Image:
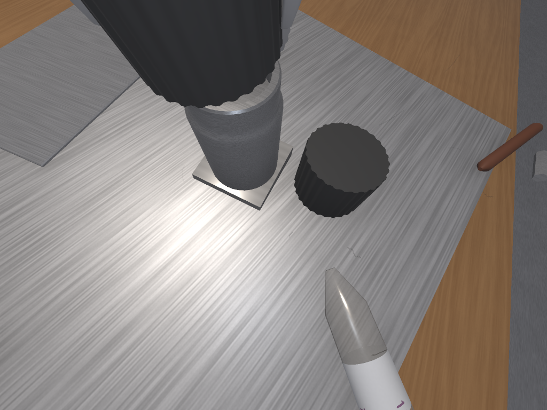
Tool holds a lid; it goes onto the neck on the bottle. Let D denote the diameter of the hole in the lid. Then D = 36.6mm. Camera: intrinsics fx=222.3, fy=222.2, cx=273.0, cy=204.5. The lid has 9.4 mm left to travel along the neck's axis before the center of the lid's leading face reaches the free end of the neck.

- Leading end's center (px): (209, 46)
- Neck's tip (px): (229, 69)
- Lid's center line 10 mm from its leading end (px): (195, 7)
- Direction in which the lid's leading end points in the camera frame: [0.06, 0.26, 0.96]
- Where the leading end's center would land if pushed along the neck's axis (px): (216, 74)
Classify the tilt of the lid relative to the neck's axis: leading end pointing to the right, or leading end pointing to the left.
Right
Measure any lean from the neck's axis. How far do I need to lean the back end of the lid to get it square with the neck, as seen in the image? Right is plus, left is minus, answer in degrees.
6°
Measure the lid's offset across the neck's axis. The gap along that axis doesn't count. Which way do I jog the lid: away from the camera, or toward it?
away
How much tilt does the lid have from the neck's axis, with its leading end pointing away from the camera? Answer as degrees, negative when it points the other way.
2
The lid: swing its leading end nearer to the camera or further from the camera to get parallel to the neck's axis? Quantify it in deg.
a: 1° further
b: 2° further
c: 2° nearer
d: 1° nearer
c
